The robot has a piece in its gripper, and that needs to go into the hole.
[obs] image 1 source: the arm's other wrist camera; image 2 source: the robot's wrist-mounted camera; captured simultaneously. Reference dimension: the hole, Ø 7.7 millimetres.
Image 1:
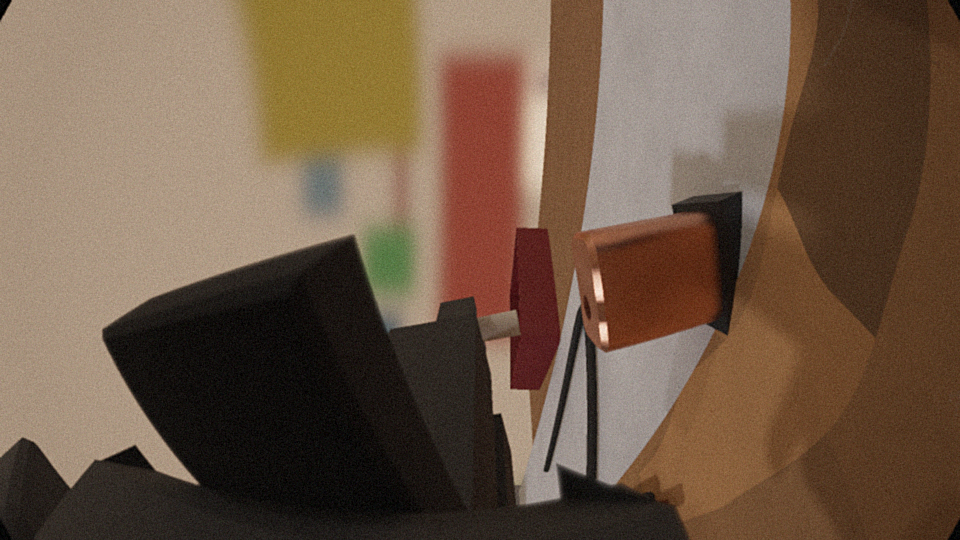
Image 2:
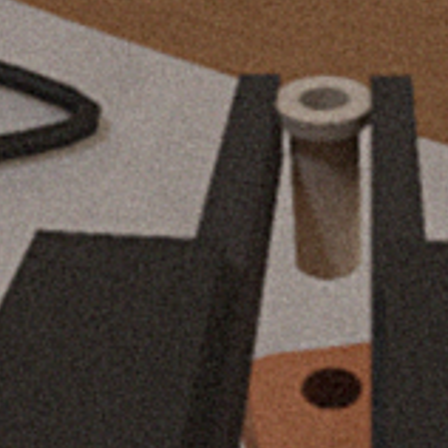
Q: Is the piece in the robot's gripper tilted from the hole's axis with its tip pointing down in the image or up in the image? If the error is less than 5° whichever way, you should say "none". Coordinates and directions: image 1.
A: none
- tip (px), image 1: (518, 322)
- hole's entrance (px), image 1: (587, 307)
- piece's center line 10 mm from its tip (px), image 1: (484, 329)
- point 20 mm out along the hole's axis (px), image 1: (520, 322)
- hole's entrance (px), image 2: (331, 388)
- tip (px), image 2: (328, 259)
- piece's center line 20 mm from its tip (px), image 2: (323, 102)
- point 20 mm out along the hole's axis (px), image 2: (328, 264)
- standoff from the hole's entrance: 20.6 mm
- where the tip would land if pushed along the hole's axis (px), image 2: (331, 387)
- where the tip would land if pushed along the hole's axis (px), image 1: (587, 307)
